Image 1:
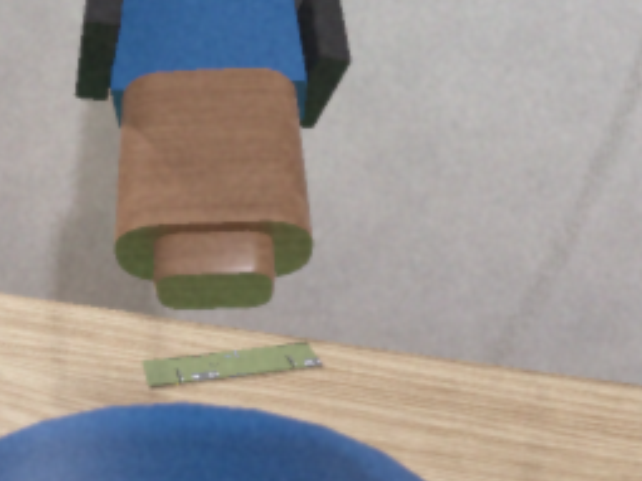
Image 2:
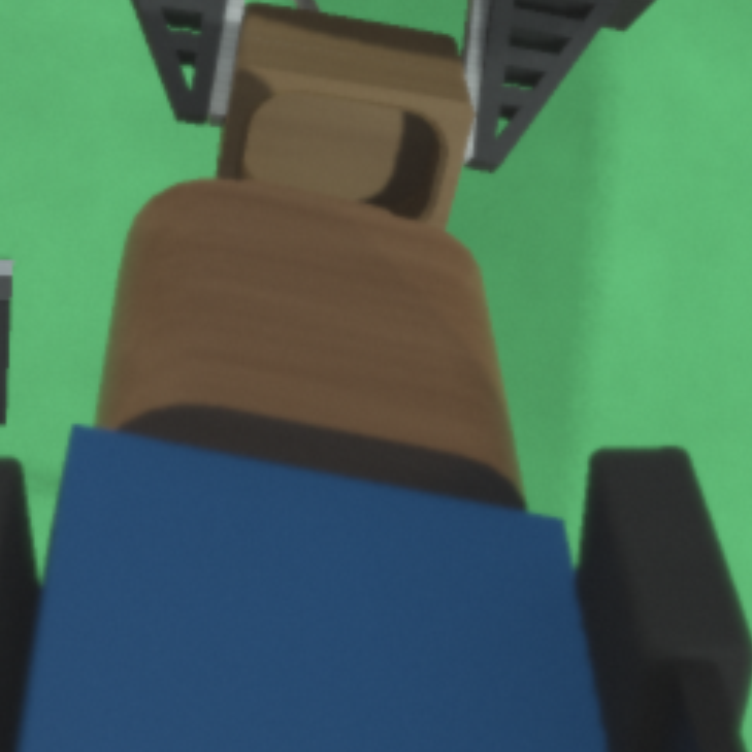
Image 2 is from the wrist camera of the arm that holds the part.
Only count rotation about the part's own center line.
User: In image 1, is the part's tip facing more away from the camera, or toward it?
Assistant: Toward
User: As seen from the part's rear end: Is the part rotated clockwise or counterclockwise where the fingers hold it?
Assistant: Clockwise
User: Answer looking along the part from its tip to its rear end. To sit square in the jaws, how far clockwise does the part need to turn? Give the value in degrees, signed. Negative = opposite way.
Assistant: 15
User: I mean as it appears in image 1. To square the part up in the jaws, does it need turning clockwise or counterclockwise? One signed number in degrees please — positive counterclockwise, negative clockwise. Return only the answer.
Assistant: -15
